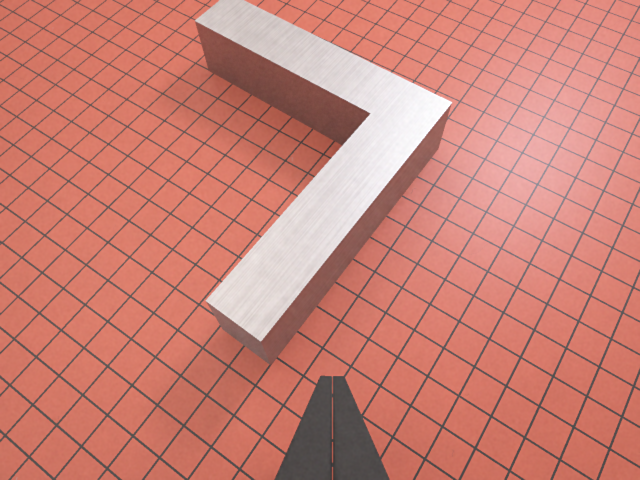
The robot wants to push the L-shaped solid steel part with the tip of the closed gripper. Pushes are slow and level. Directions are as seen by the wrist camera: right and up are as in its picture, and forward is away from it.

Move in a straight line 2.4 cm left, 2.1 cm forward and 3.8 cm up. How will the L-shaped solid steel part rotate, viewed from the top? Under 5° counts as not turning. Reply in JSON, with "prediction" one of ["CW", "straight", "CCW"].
{"prediction": "CW"}

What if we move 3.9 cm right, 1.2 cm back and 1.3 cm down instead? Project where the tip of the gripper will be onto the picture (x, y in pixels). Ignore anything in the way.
(461, 450)

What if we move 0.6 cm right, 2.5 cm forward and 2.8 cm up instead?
(346, 301)

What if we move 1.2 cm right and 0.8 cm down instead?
(368, 418)
